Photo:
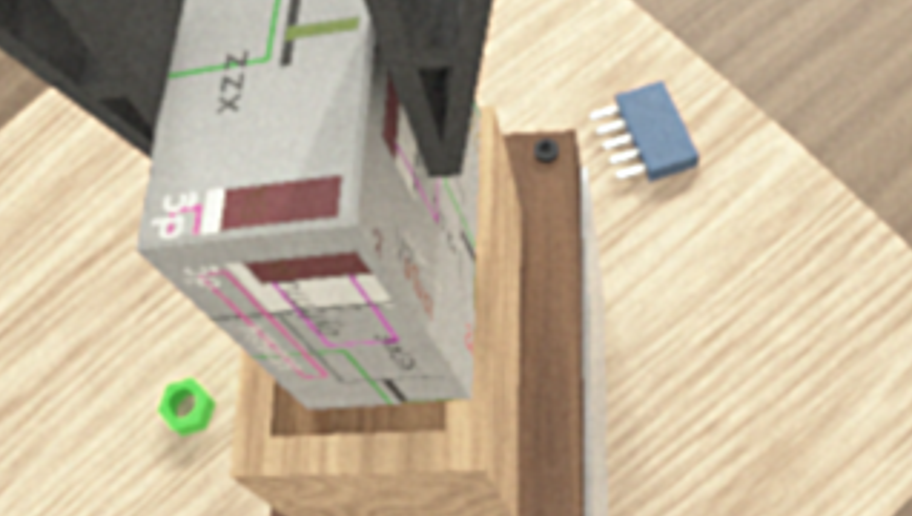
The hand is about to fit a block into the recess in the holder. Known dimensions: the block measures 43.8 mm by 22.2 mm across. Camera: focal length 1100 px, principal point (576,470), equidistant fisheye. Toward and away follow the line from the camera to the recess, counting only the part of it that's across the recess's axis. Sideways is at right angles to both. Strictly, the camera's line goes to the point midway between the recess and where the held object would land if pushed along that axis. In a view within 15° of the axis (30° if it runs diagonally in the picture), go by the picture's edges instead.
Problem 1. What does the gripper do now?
Swing the block's rear end 2.6 degrees to the right, pivoting on its bottom. Move the block 6 mm to the left and 5 mm away from the viewer. Then guide it straight in.
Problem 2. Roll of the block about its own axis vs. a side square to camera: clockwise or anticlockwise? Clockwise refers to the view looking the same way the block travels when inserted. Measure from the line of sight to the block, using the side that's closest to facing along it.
clockwise
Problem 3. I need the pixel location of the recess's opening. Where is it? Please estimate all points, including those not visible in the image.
(364,280)
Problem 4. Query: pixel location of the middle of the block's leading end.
(397,254)
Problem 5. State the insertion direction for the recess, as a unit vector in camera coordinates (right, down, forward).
[0.08, 0.26, 0.96]
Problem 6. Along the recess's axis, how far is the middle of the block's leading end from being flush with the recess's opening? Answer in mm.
10 mm
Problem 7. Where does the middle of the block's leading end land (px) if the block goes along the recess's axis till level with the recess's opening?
(413,284)
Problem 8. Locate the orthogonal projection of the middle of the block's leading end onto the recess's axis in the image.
(346,250)
